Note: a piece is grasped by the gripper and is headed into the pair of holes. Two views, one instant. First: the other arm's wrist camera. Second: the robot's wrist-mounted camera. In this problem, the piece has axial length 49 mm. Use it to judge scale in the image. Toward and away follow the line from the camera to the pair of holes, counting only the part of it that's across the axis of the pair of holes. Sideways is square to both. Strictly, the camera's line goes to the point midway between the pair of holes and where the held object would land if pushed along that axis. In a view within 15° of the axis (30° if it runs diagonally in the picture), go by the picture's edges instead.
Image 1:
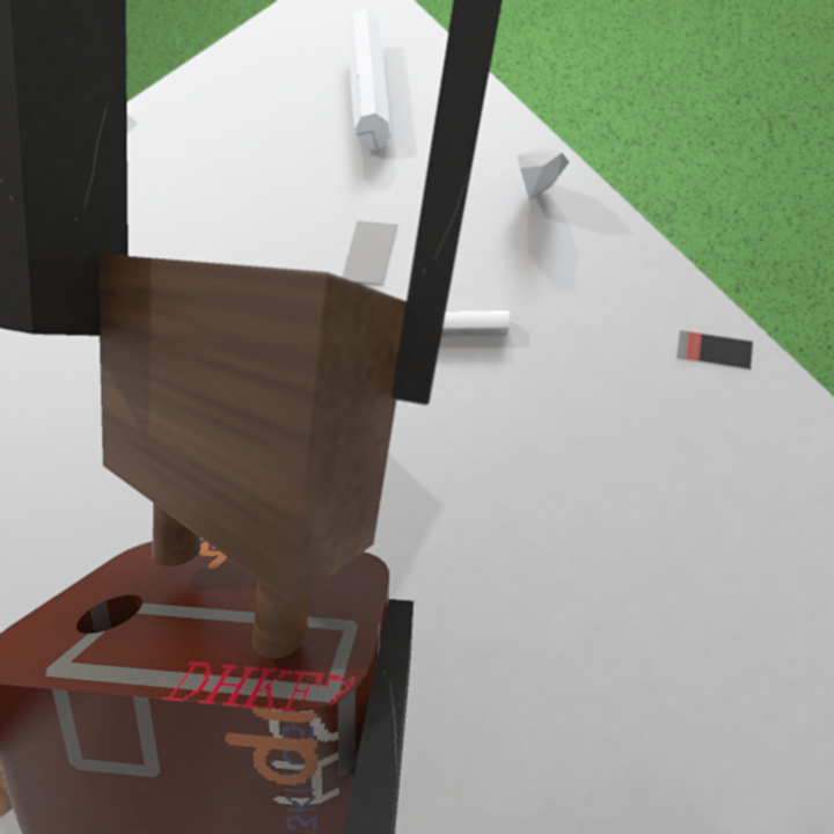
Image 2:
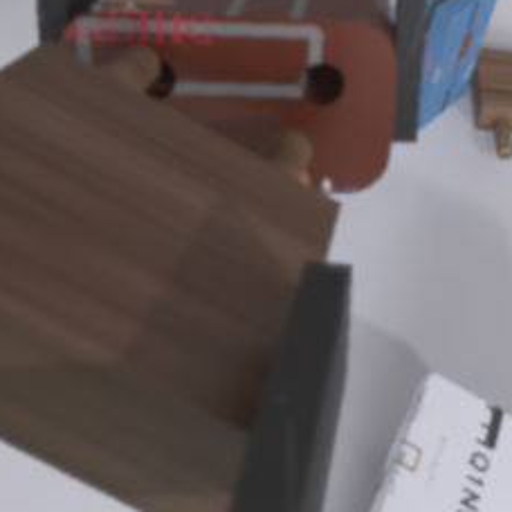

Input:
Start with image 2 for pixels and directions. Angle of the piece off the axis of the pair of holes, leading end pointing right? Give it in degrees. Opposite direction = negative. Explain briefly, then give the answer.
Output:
Leading end at (216, 105)
30 mm back along its center line: (123, 231)
If it were straight, that would be at (155, 230)
The difference has a component of 28.8 px left
At about 8.77 px/mm, that's 28.8 / 8.77 = 3.3 mm
Its rear end leans asin(3.3 / 30) = 6° that way, so its leading end points right
So: +6
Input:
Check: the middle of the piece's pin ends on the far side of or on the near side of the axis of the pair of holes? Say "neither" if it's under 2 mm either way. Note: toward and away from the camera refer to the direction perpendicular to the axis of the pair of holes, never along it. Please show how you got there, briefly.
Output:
Image 2: leading end at (216, 105), pair of holes at (238, 82)
Image 1: leading end at (222, 592), pair of holes at (195, 620)
Let g be the gap along the axis, d the offset away from image 2's camera, and s the offset to the right in image 2
s ≈ -1.6 mm
In image 2 it looks 4.5 mm out along the axis: 0.46 g + 0.89 d + 0.01 s = 4.5
In image 1 it looks 2.5 mm out along the axis: 0.78 g + 0.29 d + 0.55 s = 2.5
Solving: g = 3.0 mm, d = 3.5 mm
So: far side
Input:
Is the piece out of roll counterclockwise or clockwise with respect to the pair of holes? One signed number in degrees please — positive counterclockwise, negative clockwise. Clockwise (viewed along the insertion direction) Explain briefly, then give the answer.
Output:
Across its leading end, its midline runs from (121, 52) to (309, 156)
Matched to the pair of holes, that would run from (111, 96) to (321, 114)
So it's rolled about 26° clockwise
So: -26
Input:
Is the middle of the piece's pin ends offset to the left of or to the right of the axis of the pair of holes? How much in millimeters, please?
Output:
left, 1.6 mm
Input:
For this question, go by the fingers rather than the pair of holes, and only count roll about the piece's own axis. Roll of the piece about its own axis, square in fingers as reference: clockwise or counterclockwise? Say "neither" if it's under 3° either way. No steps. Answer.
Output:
clockwise
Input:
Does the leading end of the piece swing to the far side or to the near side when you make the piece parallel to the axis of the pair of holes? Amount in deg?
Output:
far side, 3°
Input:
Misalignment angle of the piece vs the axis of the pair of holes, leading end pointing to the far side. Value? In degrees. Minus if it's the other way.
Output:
-3
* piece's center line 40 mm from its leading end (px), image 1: (236, 345)
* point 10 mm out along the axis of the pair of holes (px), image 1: (189, 564)
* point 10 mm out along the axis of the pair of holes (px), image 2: (224, 111)
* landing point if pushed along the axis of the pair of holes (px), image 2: (220, 96)
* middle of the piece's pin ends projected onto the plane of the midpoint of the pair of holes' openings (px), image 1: (224, 608)
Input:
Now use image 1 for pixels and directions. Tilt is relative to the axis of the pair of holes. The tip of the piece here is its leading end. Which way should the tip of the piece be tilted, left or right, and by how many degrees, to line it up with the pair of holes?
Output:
Right, 6 degrees
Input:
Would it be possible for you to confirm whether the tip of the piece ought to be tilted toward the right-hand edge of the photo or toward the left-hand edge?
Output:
It ought to be tilted toward the right-hand edge.
